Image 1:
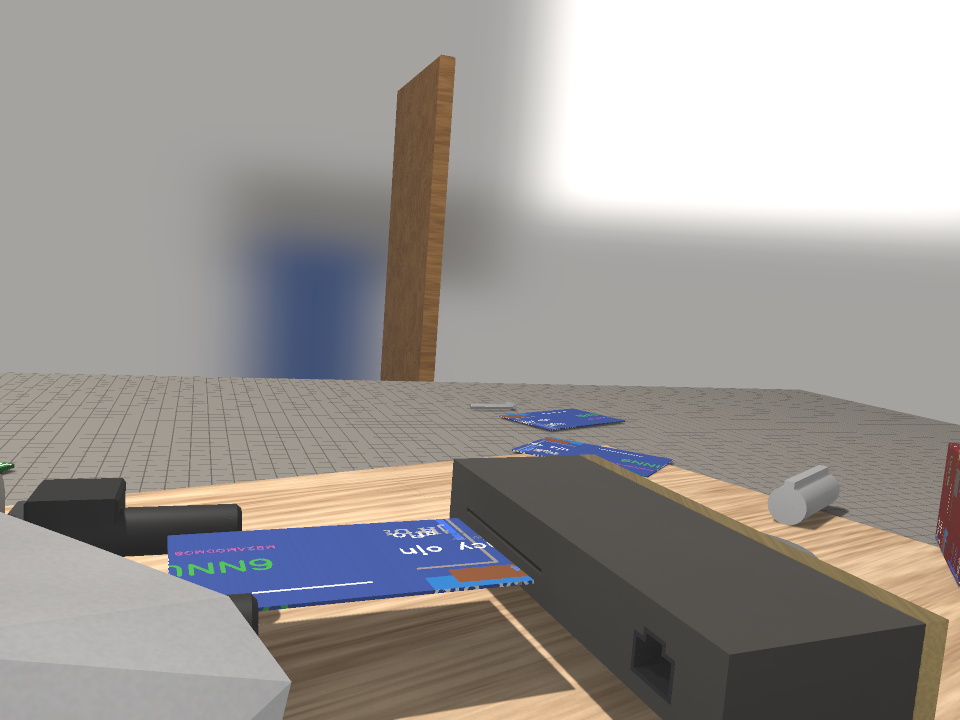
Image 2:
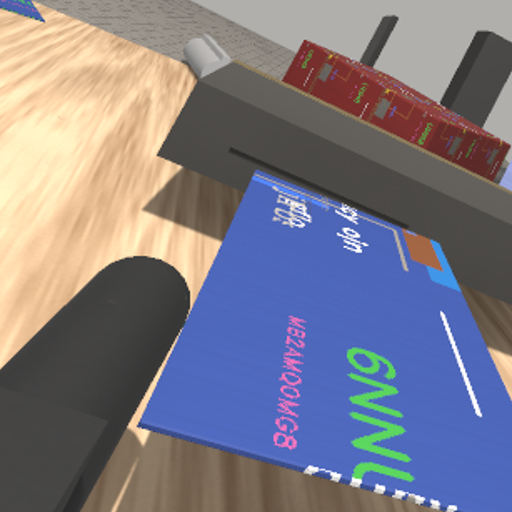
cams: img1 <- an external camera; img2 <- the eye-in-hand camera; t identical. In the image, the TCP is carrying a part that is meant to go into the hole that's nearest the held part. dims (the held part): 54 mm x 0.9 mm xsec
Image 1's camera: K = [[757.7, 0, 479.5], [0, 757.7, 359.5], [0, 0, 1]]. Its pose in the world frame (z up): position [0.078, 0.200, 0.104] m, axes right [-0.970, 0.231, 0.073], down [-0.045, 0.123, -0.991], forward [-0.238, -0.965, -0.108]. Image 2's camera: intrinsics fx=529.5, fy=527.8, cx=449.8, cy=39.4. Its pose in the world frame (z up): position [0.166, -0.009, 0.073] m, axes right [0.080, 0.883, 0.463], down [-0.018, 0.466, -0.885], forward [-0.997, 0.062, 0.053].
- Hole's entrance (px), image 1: (500, 537)
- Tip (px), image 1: (492, 547)
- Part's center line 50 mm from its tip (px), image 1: (317, 560)
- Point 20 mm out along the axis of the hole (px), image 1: (437, 541)
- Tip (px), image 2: (350, 208)
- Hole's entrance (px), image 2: (322, 190)
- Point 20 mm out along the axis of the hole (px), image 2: (320, 218)
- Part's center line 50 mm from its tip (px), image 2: (360, 312)
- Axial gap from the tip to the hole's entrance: 6.2 mm
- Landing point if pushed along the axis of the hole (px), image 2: (349, 200)
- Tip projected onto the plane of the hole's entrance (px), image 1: (511, 545)

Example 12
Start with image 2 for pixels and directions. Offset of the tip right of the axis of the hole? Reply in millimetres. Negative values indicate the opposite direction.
+7.5

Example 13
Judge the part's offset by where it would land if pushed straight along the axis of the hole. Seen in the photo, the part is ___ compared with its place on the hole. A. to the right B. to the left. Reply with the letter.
A

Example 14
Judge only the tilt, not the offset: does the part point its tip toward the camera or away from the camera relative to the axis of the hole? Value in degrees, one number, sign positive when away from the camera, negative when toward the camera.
0

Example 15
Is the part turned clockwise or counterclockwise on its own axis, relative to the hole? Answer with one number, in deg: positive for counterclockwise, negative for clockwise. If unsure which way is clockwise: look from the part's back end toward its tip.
+1

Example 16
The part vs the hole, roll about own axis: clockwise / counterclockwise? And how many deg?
Counterclockwise, 1 deg

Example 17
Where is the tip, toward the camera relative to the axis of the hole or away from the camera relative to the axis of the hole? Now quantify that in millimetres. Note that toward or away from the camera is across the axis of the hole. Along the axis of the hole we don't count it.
Away, 3.6 mm

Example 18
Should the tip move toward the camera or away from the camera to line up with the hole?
Toward
